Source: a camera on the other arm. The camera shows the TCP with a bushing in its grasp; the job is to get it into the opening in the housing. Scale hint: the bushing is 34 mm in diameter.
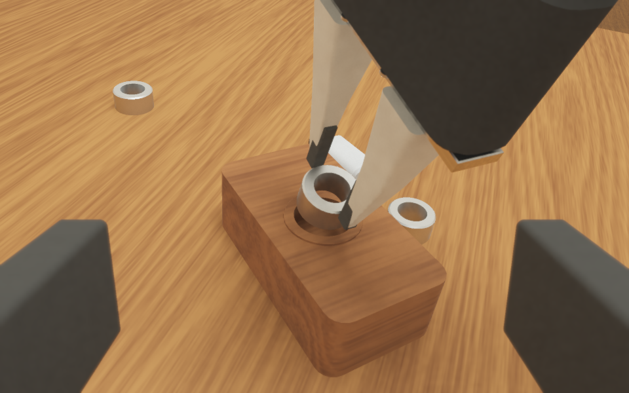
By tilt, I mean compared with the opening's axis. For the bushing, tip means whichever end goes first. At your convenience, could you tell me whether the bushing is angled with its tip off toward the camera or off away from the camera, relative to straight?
Away
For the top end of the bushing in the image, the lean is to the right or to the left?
right
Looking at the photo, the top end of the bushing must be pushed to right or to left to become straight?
left
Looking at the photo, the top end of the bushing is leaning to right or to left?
right
